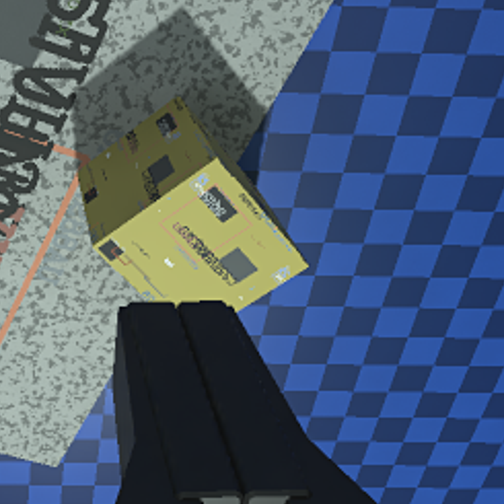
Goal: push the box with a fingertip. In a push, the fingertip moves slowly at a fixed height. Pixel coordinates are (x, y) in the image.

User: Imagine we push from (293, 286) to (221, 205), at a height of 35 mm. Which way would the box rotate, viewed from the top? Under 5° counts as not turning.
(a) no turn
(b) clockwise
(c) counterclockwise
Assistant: c
